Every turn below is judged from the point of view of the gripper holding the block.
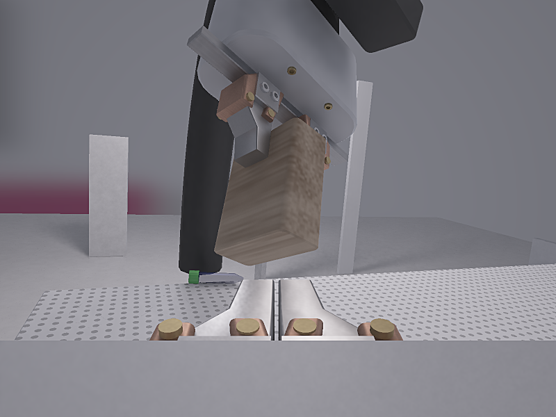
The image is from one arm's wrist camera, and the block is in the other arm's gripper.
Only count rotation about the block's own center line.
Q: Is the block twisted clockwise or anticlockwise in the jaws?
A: clockwise
